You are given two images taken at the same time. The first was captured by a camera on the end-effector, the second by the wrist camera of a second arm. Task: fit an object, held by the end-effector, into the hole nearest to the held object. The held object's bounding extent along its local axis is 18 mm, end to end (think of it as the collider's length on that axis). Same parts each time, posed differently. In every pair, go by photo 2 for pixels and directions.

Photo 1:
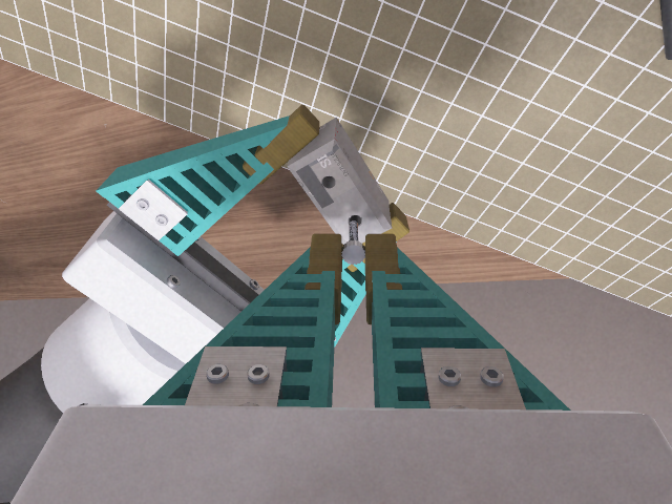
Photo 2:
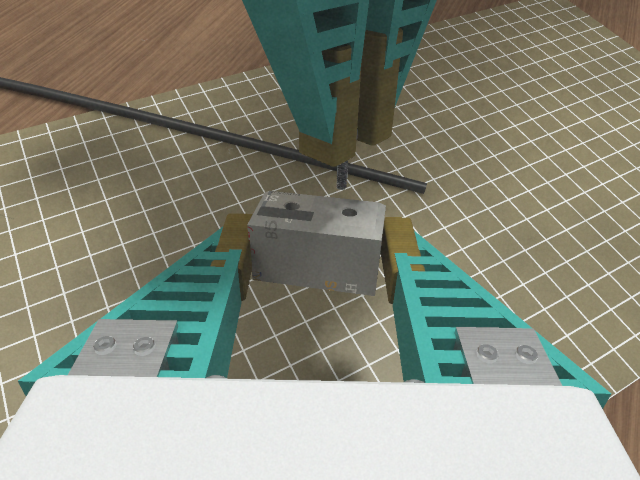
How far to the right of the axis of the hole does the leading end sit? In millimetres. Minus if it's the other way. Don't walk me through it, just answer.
-2.7
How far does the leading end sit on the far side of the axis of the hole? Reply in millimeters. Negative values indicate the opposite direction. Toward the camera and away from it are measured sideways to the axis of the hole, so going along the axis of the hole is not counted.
1.3
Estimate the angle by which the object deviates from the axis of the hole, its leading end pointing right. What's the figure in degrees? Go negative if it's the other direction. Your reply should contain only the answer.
0
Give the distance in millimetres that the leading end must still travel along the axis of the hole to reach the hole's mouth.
7.1 mm

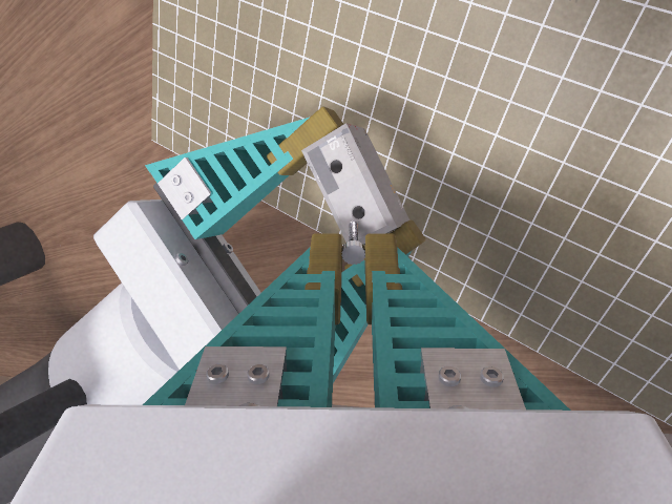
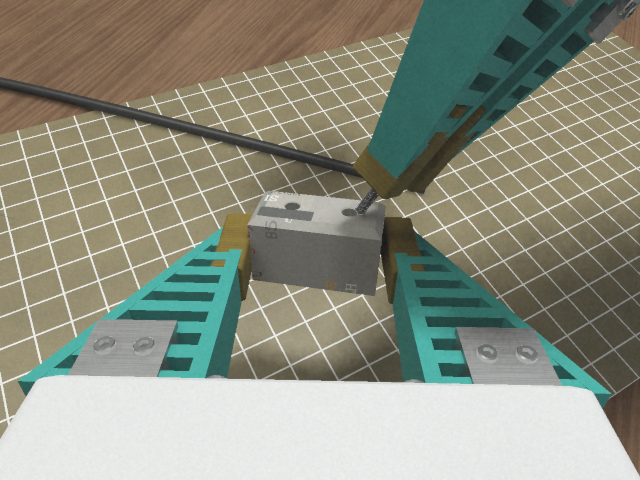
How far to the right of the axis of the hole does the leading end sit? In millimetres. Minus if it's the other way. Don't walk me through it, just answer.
2.7
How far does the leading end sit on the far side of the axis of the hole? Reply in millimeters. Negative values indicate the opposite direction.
-2.8
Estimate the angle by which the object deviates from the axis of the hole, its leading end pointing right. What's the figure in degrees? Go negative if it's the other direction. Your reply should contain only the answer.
-31
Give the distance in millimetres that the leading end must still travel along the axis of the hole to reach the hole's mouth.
2.1 mm
